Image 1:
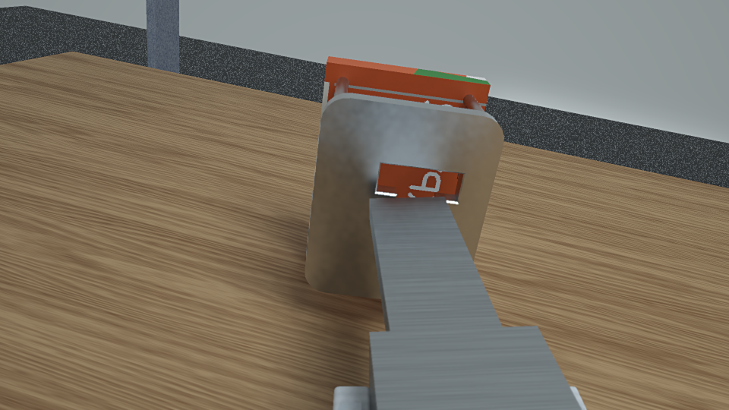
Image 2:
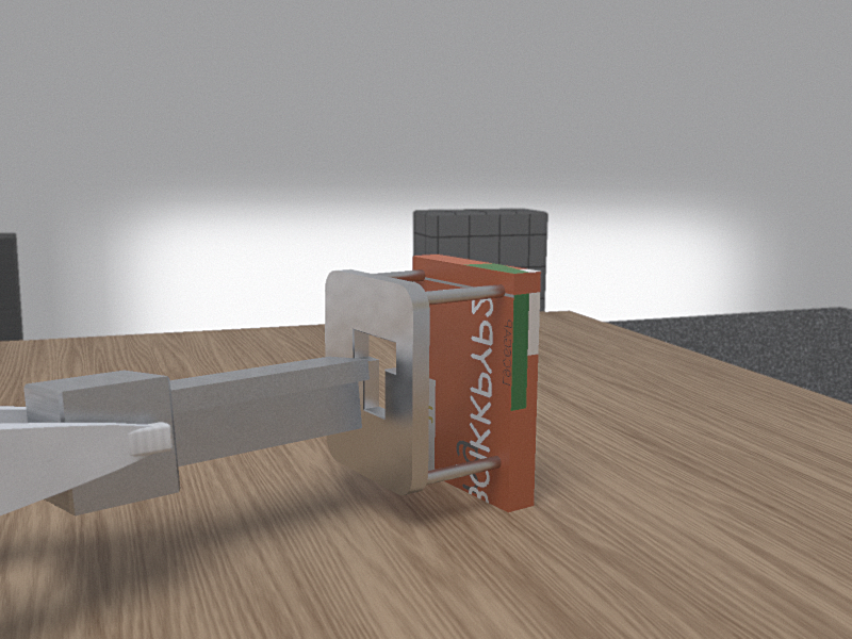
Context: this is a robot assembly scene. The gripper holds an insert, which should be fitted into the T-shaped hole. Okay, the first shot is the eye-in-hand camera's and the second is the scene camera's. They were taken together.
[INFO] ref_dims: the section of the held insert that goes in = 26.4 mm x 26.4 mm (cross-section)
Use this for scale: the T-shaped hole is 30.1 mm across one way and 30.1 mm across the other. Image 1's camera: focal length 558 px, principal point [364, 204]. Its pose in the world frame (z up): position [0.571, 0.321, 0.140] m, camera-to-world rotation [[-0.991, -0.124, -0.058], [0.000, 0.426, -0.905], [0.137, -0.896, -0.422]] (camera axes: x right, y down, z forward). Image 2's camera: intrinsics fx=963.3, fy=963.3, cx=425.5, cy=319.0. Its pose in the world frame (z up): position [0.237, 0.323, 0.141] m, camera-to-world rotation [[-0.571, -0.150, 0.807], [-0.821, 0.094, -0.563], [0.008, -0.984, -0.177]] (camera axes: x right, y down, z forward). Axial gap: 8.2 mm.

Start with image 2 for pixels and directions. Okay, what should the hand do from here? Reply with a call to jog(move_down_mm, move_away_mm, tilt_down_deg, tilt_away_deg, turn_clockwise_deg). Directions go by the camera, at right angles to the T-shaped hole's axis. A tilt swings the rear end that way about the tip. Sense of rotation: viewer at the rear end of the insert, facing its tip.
jog(-5.1, -4.6, -1, 3, 8)
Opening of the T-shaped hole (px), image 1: [415, 206]
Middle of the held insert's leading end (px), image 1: [405, 230]
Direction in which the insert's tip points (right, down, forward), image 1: [-0.06, -0.43, 0.90]
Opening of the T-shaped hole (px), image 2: [373, 375]
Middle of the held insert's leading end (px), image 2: [351, 392]
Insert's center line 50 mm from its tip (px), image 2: [230, 414]
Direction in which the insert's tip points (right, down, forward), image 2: [0.79, -0.11, 0.61]
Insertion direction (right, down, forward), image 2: [0.82, -0.09, 0.56]
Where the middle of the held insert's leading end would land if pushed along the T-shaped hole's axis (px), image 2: [369, 389]
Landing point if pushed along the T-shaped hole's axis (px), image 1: [404, 220]
